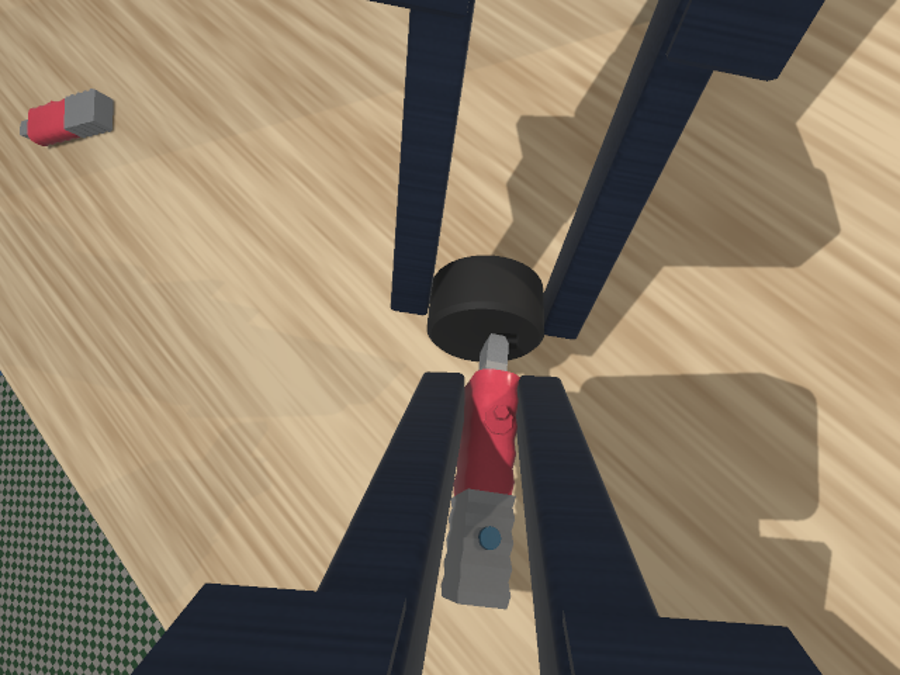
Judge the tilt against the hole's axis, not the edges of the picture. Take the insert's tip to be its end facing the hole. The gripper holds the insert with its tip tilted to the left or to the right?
The tip is tilted to the right.
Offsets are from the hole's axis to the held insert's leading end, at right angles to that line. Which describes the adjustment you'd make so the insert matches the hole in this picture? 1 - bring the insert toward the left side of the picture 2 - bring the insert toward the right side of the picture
2
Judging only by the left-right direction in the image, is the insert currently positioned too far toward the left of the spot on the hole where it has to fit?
Yes
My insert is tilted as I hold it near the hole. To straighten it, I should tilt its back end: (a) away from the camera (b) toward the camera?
b
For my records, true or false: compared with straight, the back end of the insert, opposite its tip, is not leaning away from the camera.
False
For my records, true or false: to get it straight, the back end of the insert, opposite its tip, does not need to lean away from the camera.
True
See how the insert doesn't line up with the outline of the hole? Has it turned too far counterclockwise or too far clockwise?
clockwise
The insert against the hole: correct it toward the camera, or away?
away
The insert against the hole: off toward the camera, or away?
toward the camera
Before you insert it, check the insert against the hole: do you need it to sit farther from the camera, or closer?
Farther
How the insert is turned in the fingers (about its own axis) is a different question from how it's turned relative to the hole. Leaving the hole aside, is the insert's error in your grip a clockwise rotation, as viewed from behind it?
Yes
